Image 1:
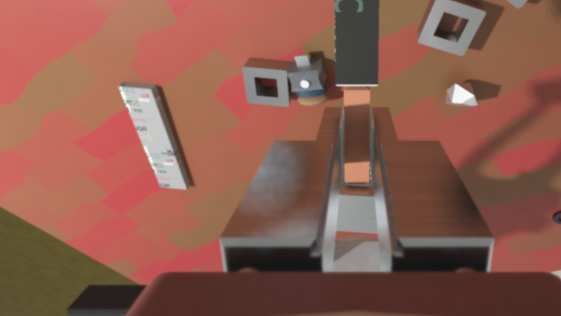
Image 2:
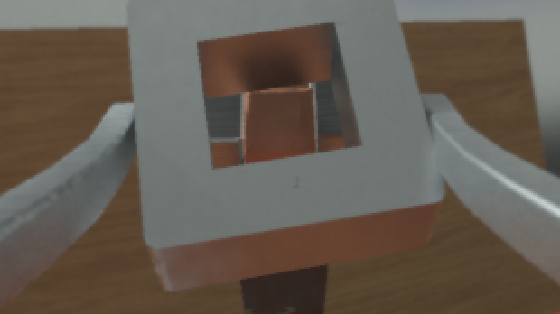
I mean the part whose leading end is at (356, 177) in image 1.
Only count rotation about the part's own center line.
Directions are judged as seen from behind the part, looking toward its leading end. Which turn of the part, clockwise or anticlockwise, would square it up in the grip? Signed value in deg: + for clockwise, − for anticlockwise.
8
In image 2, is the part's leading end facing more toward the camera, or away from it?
Away
